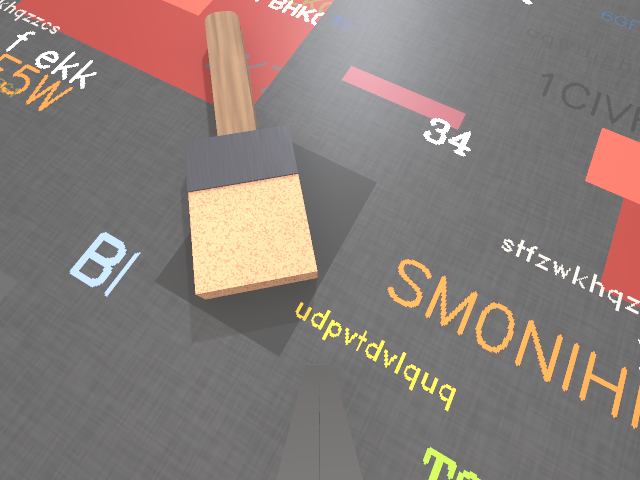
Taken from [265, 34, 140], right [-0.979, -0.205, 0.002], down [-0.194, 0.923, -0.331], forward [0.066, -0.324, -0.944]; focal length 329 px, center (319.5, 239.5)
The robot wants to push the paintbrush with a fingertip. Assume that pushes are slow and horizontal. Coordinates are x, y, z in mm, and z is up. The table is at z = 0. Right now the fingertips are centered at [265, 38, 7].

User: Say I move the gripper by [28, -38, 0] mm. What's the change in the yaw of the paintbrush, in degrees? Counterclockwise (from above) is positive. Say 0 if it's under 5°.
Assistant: 0

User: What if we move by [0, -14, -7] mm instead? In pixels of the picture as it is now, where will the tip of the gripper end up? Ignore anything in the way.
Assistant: [326, 331]

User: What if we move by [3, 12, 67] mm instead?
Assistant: [285, 454]
